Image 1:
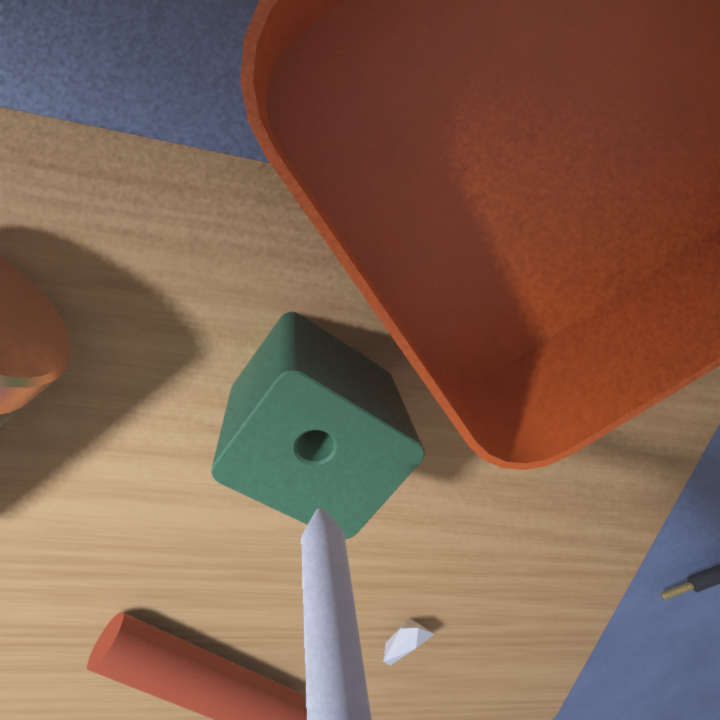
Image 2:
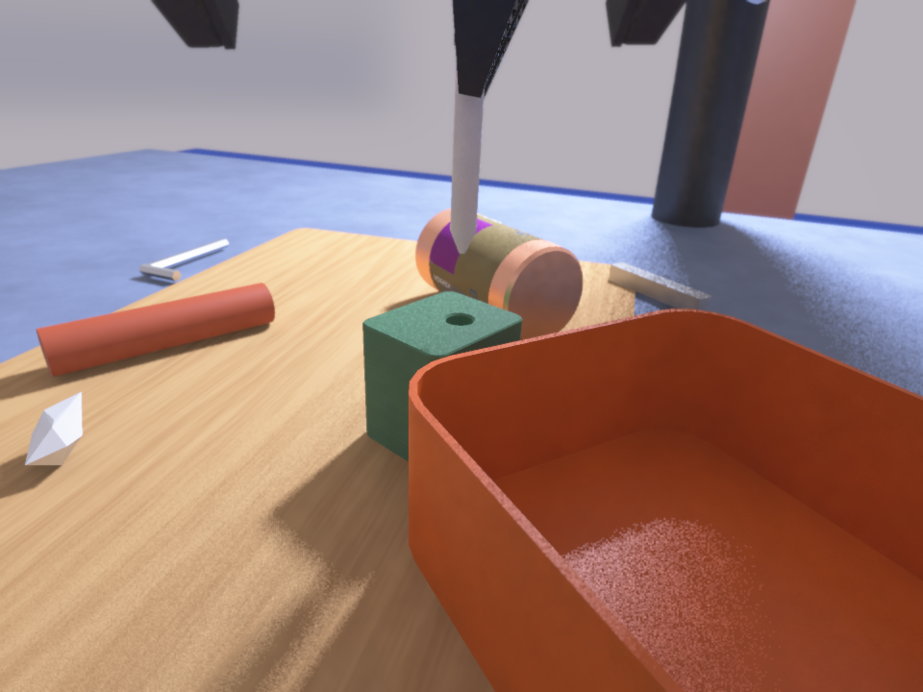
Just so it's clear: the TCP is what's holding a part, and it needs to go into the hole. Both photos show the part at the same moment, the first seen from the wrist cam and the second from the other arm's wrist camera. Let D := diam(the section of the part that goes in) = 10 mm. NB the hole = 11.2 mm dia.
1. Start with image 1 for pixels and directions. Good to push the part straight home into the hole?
Yes. It's lined up and straight, so push it straight in.
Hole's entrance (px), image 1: [315, 447]
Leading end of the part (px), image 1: [320, 511]
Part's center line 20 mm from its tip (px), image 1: [326, 578]
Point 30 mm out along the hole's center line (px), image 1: [321, 518]
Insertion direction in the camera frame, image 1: [-0.13, -0.40, 0.91]
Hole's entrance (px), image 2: [459, 319]
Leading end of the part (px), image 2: [462, 252]
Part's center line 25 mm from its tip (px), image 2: [465, 186]
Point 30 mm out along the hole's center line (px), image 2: [462, 247]
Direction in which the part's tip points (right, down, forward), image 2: [-0.04, 0.90, 0.44]
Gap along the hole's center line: 28 mm
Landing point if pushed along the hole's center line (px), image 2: [459, 319]
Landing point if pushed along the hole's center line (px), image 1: [315, 447]
